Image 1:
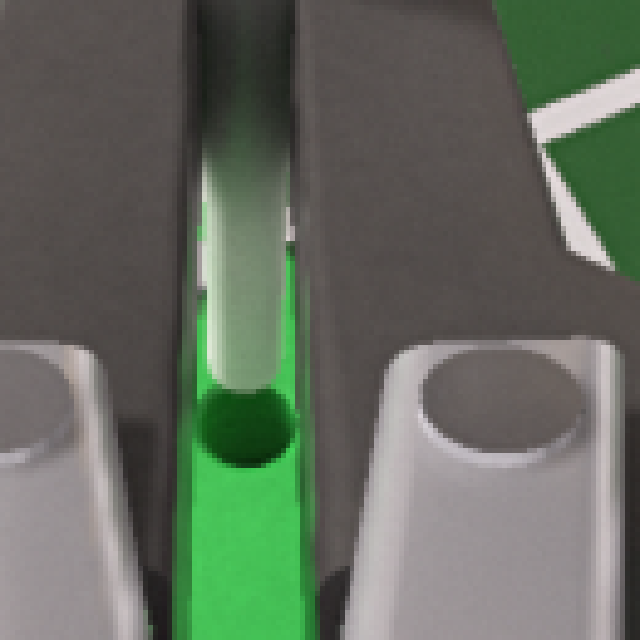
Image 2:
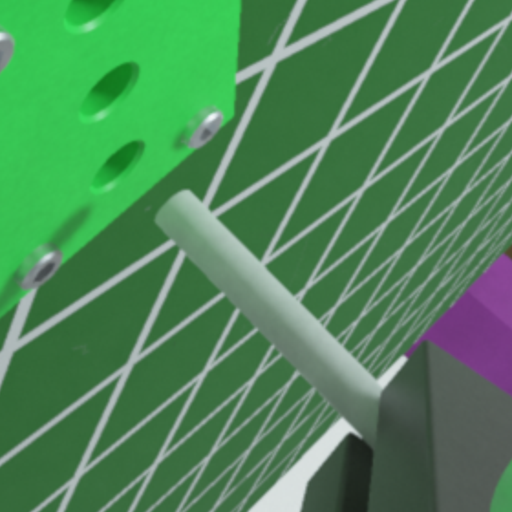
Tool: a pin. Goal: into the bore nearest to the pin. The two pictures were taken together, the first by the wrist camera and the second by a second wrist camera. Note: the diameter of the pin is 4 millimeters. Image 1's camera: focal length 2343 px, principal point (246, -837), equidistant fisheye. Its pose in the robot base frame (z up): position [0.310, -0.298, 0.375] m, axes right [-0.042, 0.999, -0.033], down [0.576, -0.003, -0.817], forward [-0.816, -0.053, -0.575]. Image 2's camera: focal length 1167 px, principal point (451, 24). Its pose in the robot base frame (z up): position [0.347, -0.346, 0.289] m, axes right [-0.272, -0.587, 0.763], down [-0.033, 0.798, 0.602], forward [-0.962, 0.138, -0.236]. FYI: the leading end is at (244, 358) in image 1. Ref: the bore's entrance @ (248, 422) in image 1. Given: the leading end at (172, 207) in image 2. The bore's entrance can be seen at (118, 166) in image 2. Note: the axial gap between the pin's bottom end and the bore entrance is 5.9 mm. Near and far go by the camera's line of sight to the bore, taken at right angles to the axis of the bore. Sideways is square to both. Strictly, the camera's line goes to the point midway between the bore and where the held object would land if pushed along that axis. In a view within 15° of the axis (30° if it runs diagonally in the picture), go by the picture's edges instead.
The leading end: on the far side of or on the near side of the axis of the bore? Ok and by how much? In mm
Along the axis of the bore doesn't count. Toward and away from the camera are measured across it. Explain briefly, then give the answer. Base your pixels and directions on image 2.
Image 2: leading end at (172, 207), bore at (118, 166)
Image 1: leading end at (244, 358), bore at (248, 422)
Let g be the gap along the axis, d the offset away from image 2's camera, and s the offset downward in image 2
s ≈ -0.6 mm
In image 2 it looks 5.9 mm out along the axis: 0.93 g + 0.36 d = 5.9
In image 1 it looks 3.6 mm out along the axis: 0.41 g + 0.78 d - 0.47 s = 3.6
Solving: g = 5.9 mm, d = 1.2 mm
Answer: 1.2 mm to the far side
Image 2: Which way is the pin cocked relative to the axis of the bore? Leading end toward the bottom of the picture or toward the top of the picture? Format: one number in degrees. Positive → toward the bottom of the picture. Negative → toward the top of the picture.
-3
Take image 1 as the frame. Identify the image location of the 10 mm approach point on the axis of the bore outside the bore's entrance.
(242, 348)
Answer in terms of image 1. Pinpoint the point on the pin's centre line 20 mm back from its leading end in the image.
(245, 204)
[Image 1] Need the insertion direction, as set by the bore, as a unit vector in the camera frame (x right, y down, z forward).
[0.03, 0.82, 0.58]
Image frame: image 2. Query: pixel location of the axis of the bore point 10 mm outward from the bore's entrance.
(197, 239)
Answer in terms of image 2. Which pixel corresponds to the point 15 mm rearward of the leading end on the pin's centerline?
(287, 324)
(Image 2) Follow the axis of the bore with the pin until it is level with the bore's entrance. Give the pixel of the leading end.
(126, 165)
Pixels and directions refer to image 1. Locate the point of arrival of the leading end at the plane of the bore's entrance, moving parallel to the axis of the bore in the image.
(248, 402)
